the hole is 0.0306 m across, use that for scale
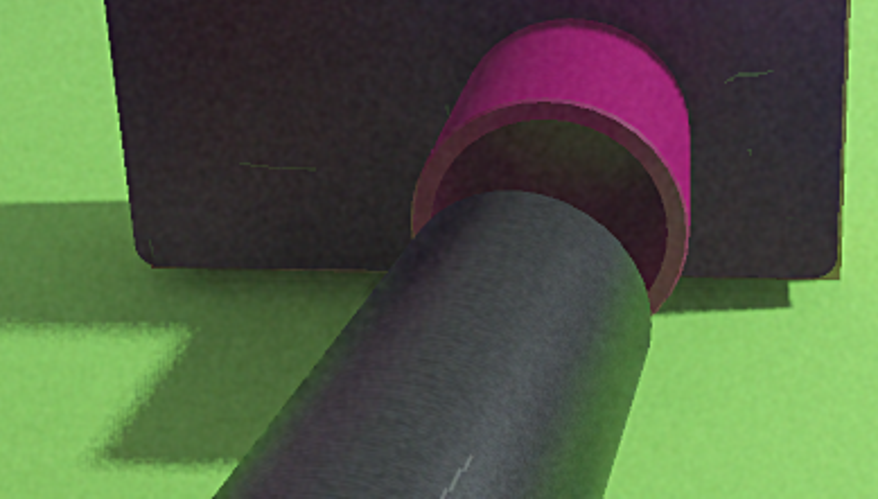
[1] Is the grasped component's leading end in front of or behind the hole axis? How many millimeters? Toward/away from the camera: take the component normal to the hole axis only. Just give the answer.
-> 4 mm in front
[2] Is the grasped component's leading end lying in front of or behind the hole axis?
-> In front
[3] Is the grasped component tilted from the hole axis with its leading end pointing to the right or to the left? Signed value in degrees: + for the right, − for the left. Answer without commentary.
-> 7.8
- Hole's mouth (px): (548, 230)
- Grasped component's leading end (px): (522, 312)
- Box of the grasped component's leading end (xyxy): [398, 190, 650, 427]
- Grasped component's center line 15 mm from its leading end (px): (478, 395)
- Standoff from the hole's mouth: 27 mm
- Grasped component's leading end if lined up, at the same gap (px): (520, 348)
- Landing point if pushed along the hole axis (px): (550, 199)
